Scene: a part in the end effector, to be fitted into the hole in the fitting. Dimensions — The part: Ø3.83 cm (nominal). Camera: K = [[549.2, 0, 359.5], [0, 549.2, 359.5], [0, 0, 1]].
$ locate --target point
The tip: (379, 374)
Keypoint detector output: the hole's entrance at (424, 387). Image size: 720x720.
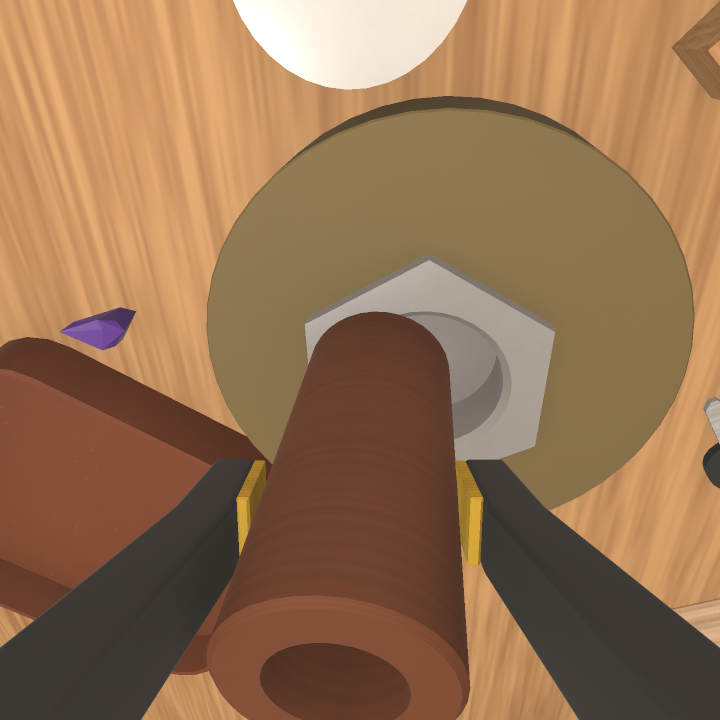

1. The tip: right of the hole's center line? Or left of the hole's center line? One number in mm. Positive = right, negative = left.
-12.7
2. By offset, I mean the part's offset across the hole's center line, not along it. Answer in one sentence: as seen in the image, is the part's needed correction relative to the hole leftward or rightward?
Its needed correction is rightward.
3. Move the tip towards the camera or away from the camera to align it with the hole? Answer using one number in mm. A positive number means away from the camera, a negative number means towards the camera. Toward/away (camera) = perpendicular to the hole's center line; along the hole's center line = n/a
3.1
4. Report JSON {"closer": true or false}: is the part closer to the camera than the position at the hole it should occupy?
{"closer": true}
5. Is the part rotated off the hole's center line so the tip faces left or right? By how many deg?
Left, 1 degree
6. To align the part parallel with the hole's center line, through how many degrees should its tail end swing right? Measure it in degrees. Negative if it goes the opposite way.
-1
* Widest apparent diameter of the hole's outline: 156 px
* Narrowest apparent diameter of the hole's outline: 128 px
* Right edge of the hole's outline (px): (502, 395)
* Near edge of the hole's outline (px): (432, 318)
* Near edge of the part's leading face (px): (383, 311)
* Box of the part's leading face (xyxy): [310, 311, 448, 429]
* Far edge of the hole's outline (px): (416, 447)
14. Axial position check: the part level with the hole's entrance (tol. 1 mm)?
Yes
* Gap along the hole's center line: 0.5 mm
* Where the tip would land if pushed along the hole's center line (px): (379, 373)
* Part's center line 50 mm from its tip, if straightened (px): (356, 511)
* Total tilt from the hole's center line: 1 degree
